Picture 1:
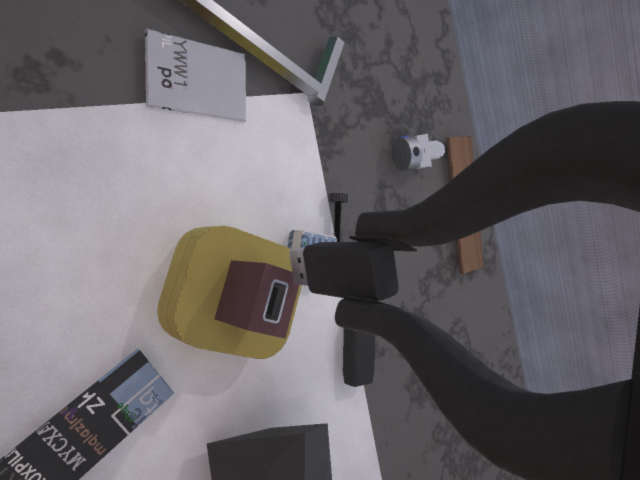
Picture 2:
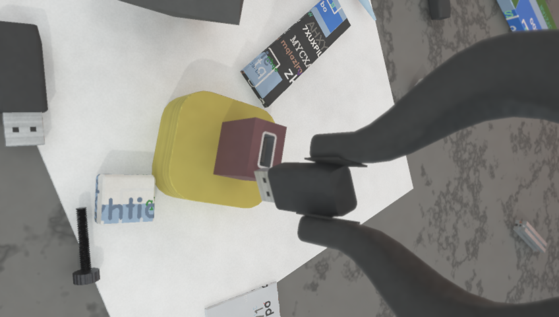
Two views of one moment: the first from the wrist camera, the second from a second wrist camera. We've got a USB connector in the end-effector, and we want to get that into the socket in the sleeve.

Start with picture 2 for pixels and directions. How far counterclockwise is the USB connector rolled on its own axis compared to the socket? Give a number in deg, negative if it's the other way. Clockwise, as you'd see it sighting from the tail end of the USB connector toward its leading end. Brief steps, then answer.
Across its leading end, its midline runs from (258, 169) to (266, 199)
Matched to the socket, that would run from (264, 168) to (259, 200)
So it's rolled about 29° counterclockwise
Answer: +29
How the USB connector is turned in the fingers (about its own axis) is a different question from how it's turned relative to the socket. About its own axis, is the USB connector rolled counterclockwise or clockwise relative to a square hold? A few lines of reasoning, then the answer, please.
Across its leading end, its midline runs from (258, 169) to (266, 199)
Square in the fingers, that would run from (264, 168) to (259, 200)
So it's rolled about 29° counterclockwise
Answer: Counterclockwise
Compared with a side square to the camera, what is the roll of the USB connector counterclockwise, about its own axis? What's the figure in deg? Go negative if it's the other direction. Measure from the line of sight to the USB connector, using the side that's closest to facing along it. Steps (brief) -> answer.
Across its leading end, its midline runs from (258, 169) to (266, 199)
Square to the camera, that would run from (263, 168) to (260, 200)
So it's rolled about 24° counterclockwise
Answer: +24
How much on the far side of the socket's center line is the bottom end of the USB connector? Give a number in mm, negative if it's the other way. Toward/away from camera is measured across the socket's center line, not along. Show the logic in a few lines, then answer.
Picture 2: leading end at (262, 184), socket at (267, 150)
Picture 1: leading end at (296, 265), socket at (275, 301)
Let g be the gap along the axis, d the offset away from picture 2's camera, and s the offset downward in picture 2
s ≈ 12.9 mm
In picture 2 it looks -2.3 mm out along the axis: 0.58 g + 0.81 d - 0.06 s = -2.3
In picture 1 it looks 4.3 mm out along the axis: 0.54 g - 0.84 d - 0.09 s = 4.3
Solving: g = 3.4 mm, d = -4.3 mm
Answer: -4.3
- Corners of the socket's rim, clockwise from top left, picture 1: (274, 281), (286, 285), (277, 321), (264, 318)
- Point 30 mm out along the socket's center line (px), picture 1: (330, 312)
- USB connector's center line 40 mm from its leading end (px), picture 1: (378, 272)
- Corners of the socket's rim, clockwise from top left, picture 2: (264, 133), (275, 136), (270, 168), (259, 165)
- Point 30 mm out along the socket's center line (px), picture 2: (319, 149)
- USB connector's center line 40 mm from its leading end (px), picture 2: (338, 190)
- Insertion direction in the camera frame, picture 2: [-0.60, 0.00, 0.80]
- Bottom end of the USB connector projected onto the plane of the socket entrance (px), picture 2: (257, 183)
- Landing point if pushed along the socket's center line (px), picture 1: (290, 265)
